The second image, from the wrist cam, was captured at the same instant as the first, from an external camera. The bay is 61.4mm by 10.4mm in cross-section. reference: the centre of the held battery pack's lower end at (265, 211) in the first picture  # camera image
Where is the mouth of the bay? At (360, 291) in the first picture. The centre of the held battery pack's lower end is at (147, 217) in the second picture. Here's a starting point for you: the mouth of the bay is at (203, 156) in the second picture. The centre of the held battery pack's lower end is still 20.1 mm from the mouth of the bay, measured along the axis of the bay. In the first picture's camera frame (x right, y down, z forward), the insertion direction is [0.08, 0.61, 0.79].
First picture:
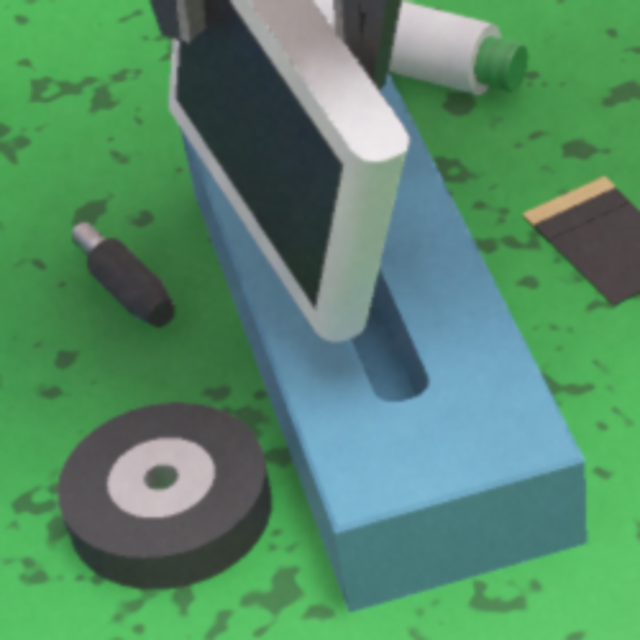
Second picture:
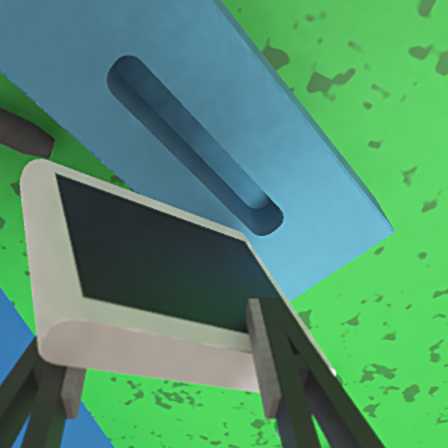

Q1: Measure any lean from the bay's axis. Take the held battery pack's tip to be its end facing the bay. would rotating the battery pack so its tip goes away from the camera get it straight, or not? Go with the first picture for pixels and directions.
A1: no

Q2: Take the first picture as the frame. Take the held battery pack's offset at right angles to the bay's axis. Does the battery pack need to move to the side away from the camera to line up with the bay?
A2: No

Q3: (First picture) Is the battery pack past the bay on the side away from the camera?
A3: Yes

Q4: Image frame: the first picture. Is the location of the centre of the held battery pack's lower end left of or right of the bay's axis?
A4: left

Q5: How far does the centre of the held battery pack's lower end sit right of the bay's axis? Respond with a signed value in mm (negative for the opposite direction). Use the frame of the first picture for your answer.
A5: -15

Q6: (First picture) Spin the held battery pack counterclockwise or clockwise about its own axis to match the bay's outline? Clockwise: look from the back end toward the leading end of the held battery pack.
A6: clockwise

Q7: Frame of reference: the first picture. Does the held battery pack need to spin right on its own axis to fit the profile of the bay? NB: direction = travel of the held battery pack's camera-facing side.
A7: no

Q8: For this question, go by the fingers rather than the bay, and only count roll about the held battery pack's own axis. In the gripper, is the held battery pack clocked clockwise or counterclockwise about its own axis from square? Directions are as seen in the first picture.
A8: clockwise

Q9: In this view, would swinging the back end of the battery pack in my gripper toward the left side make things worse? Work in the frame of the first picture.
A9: No

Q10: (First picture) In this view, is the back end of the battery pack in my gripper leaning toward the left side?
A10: No
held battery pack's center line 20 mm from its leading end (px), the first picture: (275, 137)
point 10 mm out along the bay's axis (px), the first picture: (354, 250)
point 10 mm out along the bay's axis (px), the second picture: (203, 172)
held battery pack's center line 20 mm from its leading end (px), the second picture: (169, 267)
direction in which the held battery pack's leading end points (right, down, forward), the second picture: [-0.27, -0.70, 0.66]
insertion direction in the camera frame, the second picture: [0.05, -0.68, 0.73]
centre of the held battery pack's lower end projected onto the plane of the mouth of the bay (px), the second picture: (153, 181)
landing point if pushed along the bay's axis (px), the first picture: (281, 295)

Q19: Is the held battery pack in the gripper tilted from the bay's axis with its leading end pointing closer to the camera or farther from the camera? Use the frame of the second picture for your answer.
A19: closer
